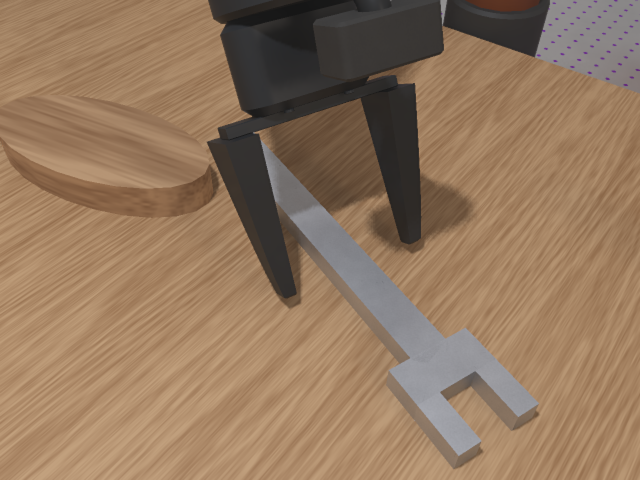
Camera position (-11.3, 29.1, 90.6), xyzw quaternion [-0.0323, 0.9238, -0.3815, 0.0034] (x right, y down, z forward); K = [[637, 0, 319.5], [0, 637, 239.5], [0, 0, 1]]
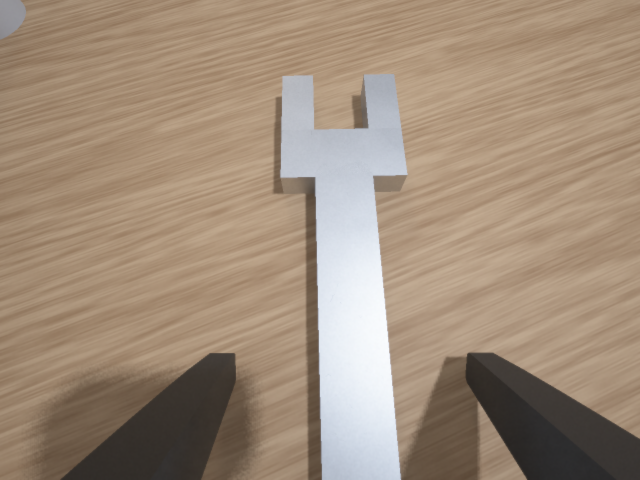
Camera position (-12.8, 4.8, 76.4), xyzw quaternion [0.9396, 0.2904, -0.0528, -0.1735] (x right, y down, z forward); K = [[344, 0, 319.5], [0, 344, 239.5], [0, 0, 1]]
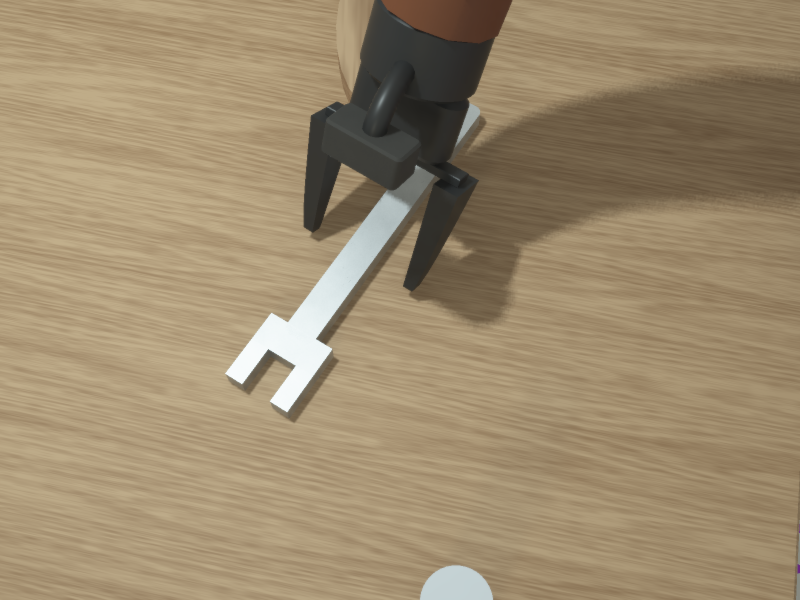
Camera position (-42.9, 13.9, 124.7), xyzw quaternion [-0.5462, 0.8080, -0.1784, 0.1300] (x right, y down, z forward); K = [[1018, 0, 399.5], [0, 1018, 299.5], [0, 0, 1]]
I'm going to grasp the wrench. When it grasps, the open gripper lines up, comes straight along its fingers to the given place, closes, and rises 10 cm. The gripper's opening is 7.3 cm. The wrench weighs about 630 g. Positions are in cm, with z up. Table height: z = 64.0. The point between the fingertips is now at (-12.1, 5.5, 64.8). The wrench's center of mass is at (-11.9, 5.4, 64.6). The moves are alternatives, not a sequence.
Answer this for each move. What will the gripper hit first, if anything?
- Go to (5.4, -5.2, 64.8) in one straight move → The wrench
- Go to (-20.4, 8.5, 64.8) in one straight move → The wrench
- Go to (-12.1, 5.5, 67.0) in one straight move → Nothing
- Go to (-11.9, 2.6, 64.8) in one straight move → Nothing
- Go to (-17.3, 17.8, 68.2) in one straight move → Nothing
